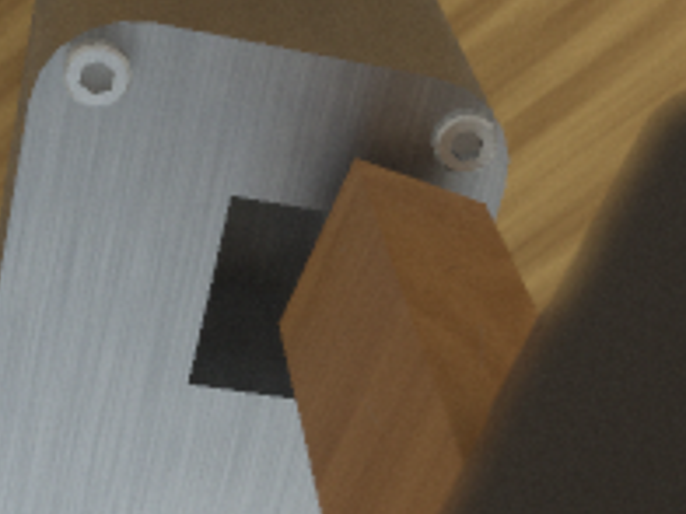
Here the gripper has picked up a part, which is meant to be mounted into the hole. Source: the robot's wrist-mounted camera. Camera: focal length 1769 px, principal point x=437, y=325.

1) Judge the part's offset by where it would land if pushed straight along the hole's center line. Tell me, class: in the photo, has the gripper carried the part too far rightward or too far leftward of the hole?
It has carried it too far rightward.
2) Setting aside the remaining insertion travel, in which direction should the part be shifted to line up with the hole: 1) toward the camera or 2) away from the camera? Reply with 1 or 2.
2
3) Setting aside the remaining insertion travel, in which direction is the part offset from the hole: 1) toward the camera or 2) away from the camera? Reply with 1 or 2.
1
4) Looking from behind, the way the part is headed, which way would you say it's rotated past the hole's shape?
Clockwise.
